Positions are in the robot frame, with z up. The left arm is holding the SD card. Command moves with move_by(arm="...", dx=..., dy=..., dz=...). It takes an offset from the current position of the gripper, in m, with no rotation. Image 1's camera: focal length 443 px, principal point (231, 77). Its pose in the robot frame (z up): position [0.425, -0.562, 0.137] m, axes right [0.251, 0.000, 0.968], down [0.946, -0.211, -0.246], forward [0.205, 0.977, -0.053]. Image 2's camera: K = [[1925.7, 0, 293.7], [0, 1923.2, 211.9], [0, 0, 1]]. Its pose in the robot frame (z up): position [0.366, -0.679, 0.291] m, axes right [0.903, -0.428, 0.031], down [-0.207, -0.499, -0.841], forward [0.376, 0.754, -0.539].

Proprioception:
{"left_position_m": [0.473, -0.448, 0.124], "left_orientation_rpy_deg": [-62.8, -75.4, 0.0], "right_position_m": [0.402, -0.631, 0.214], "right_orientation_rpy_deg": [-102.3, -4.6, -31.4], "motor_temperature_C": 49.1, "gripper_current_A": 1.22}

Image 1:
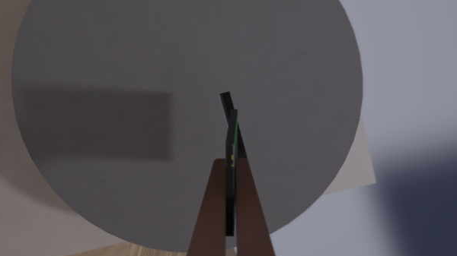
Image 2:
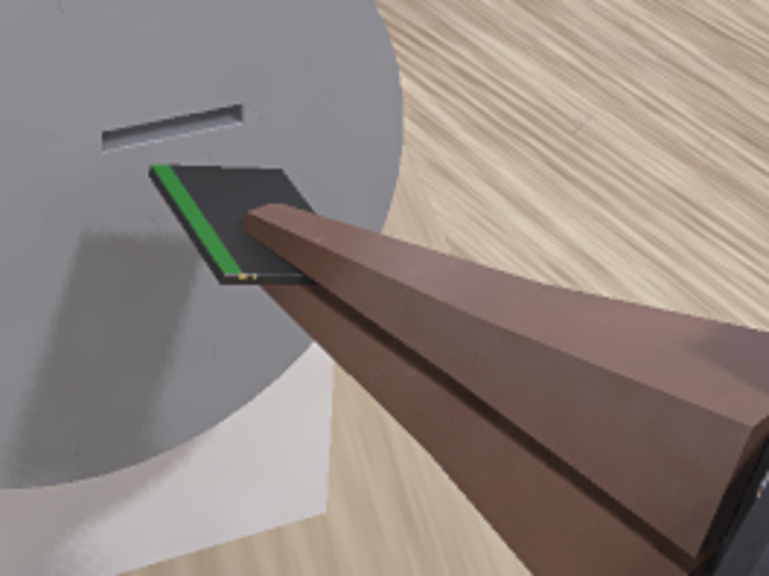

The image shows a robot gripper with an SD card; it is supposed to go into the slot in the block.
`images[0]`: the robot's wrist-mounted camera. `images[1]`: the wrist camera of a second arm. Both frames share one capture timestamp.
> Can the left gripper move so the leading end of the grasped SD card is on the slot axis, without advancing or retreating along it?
move_by(arm="left", dx=-0.001, dy=0.000, dz=0.000)
